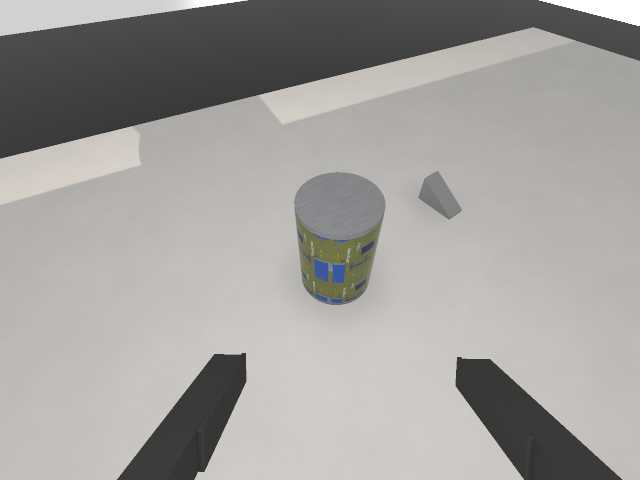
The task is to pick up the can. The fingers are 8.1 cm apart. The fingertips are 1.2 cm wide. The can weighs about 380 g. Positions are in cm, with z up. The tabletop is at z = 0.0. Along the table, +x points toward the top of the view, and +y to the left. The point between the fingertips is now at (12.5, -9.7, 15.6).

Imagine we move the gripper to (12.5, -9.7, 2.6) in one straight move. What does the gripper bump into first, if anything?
Nothing

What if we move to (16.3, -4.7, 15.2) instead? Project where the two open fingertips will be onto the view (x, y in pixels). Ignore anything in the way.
(157, 287) and (324, 289)

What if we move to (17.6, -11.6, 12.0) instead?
(304, 294) and (442, 296)

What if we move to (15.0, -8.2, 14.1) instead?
(230, 322) and (398, 324)

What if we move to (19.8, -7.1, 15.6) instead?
(219, 227) and (368, 229)
